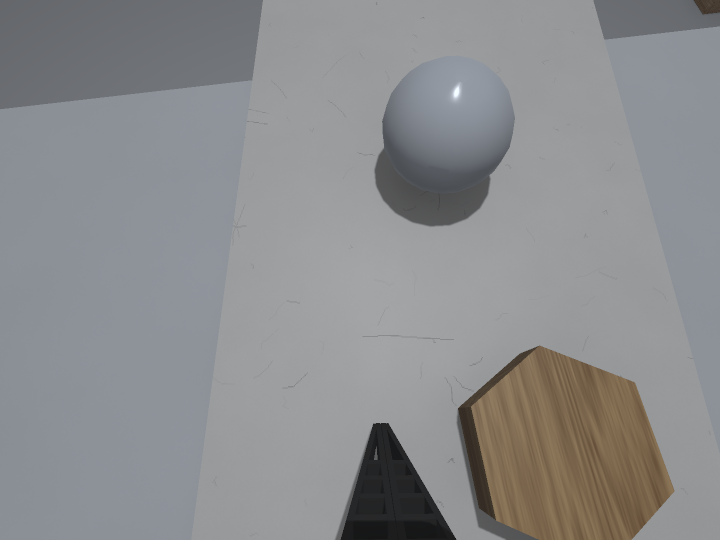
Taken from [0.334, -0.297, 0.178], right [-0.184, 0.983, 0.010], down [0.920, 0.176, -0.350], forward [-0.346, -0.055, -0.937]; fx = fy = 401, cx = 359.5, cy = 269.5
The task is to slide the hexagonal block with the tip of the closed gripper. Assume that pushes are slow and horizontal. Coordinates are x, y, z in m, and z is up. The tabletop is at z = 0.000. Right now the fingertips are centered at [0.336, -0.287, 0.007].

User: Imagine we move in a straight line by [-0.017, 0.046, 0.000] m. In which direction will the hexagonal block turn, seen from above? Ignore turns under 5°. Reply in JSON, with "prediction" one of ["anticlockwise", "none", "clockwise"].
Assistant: {"prediction": "clockwise"}
